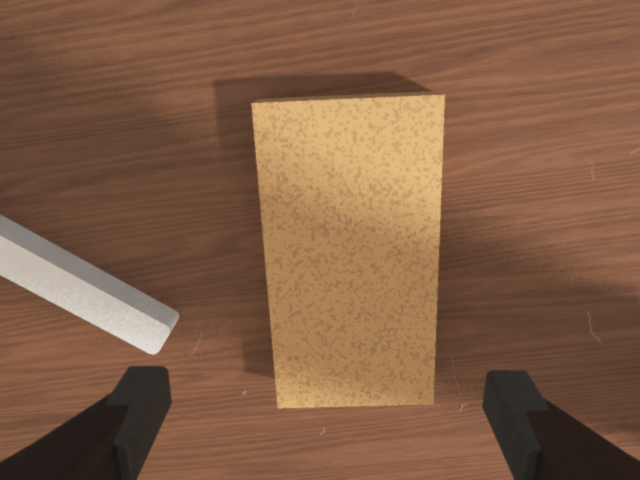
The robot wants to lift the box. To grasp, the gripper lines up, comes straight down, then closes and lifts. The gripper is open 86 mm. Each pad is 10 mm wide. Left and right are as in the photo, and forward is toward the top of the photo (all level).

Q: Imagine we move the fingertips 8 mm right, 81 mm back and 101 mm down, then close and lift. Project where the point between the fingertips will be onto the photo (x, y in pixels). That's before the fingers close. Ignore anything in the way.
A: [341, 401]

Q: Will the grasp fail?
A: Yes
